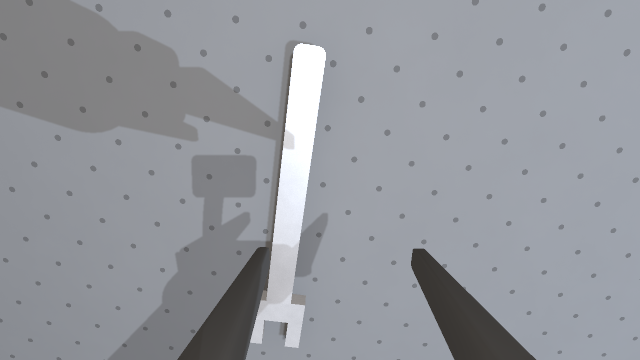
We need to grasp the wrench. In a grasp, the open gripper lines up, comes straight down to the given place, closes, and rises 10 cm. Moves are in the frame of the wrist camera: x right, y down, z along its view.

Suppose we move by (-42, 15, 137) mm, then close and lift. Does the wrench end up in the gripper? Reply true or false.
true

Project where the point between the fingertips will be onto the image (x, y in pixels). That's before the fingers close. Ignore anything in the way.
(284, 232)
